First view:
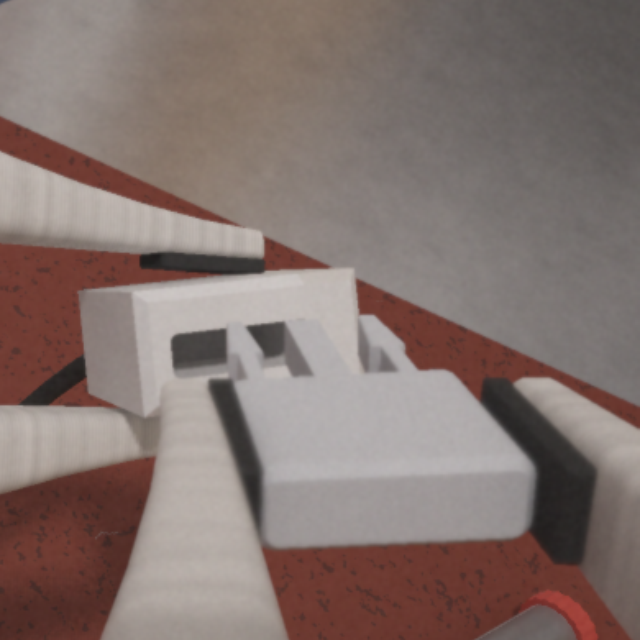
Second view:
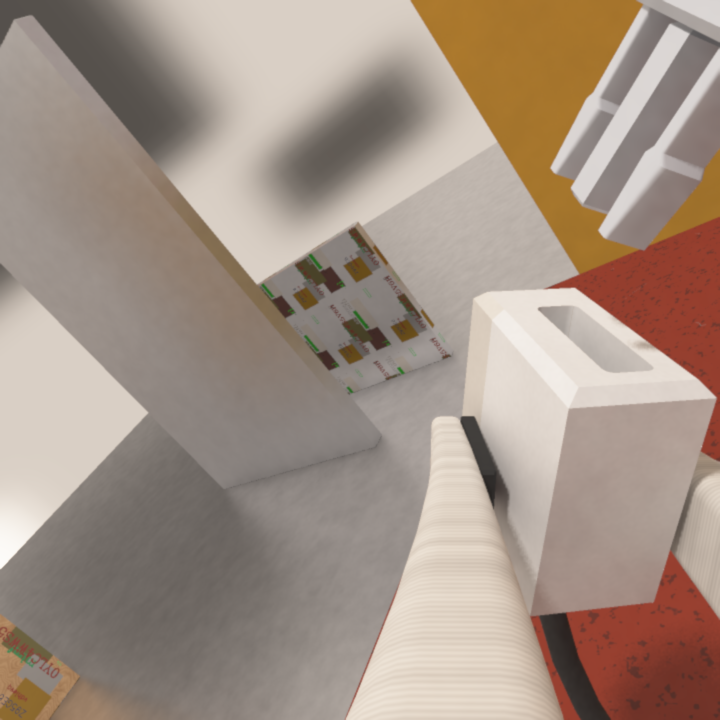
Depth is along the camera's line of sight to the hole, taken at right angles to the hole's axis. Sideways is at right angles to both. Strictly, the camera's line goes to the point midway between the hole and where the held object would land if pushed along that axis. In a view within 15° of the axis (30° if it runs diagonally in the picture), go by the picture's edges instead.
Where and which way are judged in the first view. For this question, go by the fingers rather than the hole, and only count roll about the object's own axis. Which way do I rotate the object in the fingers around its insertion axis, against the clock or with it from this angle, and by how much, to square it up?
With the clock, 3.0°

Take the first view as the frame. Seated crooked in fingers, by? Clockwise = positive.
-3.0°

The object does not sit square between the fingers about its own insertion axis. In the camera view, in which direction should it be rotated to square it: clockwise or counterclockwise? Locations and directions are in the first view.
Clockwise

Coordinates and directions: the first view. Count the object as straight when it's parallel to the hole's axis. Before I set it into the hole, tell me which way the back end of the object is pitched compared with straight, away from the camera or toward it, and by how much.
Toward the camera by 11.1°

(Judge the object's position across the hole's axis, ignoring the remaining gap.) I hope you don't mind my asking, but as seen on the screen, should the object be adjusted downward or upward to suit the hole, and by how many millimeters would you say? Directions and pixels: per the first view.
Downward, 2.3 mm

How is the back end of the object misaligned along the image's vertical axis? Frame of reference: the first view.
Tilted down

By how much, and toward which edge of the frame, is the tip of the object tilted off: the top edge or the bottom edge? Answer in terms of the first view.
20.3° toward the top edge
